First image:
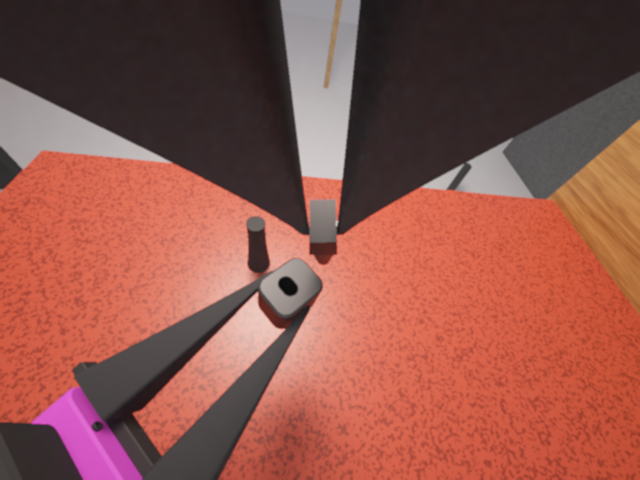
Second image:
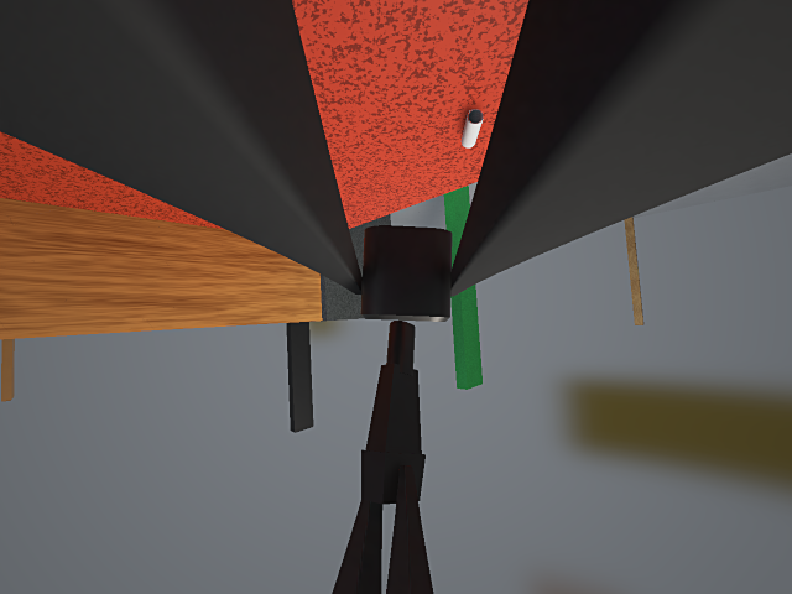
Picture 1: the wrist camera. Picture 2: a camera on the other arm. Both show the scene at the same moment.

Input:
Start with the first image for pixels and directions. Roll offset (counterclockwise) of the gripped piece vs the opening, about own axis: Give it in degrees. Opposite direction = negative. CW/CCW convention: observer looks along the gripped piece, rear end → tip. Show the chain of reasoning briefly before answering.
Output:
Across its tip, its midline runs from [317, 256] to [329, 255]
Matched to the opening, that would run from [318, 260] to [328, 251]
So it's rolled about 41° clockwise
Answer: -41

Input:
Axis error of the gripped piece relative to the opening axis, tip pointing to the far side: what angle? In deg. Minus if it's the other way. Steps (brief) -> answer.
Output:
If it were straight, the gripped piece would be seen about 31° from end-on
It's seen about 13° from end-on
Its rear end leans 31 - 13 = 18° to the near side, so its tip points to the far side
Answer: +18

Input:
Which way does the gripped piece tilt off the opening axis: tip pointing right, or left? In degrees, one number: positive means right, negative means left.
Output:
+7

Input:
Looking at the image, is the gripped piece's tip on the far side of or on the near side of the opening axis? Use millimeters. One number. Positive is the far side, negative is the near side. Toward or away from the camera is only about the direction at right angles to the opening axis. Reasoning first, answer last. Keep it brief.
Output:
The first image: tip at [323, 256], opening at [288, 286]
The second image: tip at [402, 324], opening at [405, 320]
Let g be the gap along the axis, d the offset away from the first image's camera, and s the offset to the right in the first image
s ≈ 13.5 mm
In the first image it looks 23.6 mm out along the axis: 0.38 g + 0.92 d - 0.1 s = 23.6
In the second image it looks 1.9 mm out along the axis: 1.0 g = 1.9
Solving: g = 1.9 mm, d = 26.3 mm
Answer: +26.3
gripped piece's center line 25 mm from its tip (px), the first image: [323, 245]
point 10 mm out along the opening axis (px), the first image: [289, 279]
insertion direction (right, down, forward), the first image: [-0.20, 0.52, 0.83]
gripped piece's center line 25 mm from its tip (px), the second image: [398, 384]
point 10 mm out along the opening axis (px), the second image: [404, 350]
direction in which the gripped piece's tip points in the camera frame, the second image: [0.07, -0.91, 0.41]
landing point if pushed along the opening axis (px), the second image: [402, 320]
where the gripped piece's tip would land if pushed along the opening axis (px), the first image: [322, 257]

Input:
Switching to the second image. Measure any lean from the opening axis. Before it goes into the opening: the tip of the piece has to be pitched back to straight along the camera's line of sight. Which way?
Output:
Toward the lens

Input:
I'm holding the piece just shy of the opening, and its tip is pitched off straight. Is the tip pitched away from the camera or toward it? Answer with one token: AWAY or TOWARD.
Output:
AWAY
